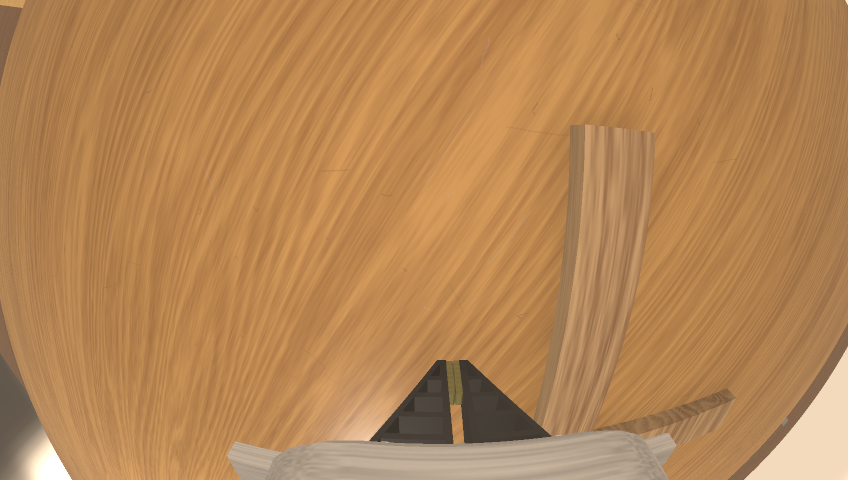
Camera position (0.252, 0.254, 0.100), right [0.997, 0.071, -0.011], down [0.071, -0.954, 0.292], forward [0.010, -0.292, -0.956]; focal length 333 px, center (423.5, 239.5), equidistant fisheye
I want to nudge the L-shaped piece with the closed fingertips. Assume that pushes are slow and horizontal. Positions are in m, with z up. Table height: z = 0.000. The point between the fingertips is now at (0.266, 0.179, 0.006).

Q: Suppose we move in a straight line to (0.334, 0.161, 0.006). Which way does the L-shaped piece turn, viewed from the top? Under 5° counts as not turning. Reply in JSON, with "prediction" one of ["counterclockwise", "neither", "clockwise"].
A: {"prediction": "neither"}
